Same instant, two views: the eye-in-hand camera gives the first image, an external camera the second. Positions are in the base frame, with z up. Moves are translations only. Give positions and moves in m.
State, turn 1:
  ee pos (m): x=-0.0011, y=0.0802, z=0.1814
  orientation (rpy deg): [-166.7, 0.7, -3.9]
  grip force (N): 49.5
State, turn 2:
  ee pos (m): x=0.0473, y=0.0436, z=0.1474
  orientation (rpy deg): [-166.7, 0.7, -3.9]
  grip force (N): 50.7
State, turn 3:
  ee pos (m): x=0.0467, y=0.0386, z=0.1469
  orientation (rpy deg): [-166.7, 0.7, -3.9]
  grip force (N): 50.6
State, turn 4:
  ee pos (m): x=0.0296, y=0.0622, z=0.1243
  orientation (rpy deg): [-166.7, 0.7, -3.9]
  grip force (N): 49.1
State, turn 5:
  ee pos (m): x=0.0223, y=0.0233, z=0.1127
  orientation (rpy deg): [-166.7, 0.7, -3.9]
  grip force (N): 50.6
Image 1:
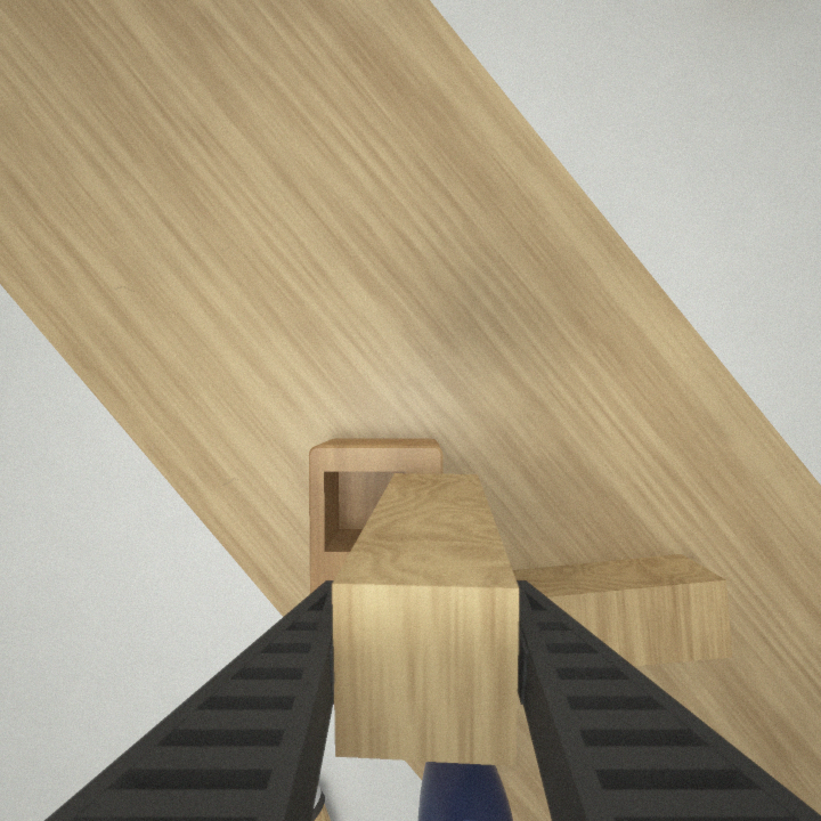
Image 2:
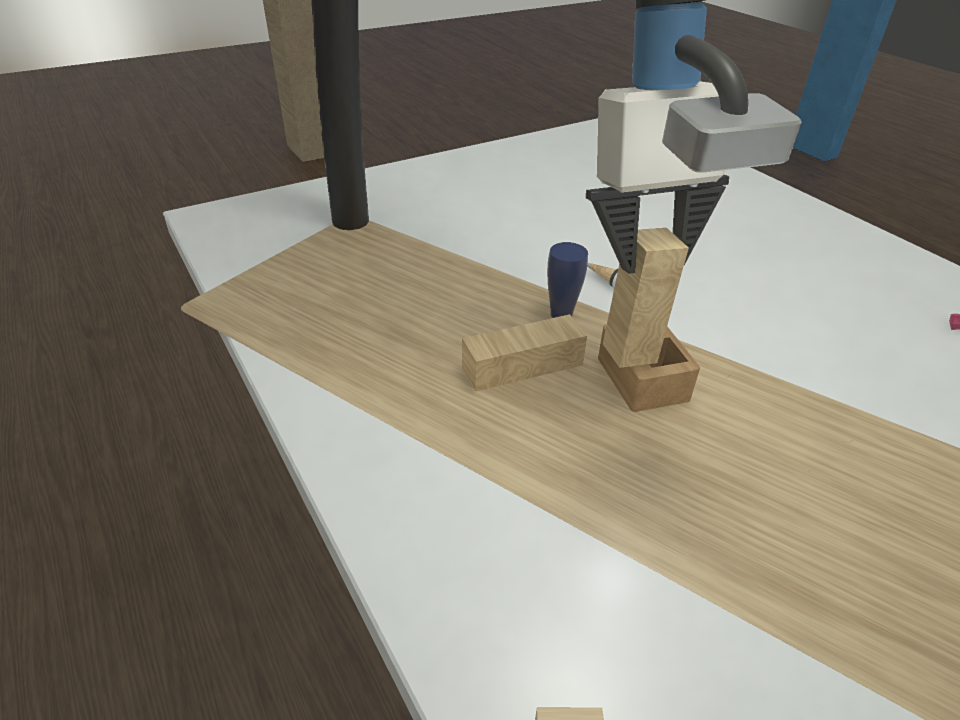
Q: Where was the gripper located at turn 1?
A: x=-0.0011, y=0.0802, z=0.1814
